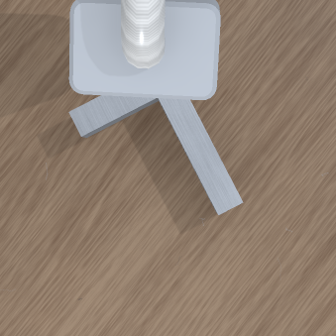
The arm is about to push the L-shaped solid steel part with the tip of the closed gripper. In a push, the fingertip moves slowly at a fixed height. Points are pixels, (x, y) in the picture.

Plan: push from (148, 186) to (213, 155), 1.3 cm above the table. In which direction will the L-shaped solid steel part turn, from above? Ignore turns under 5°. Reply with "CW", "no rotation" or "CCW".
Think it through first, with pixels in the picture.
In the picture, it goes mostly right.
The center of mass is at (166, 126).
The push's line passes below the center of mass.
Pushing right, below the center of mass, turns it counterclockwise.
Answer: CCW
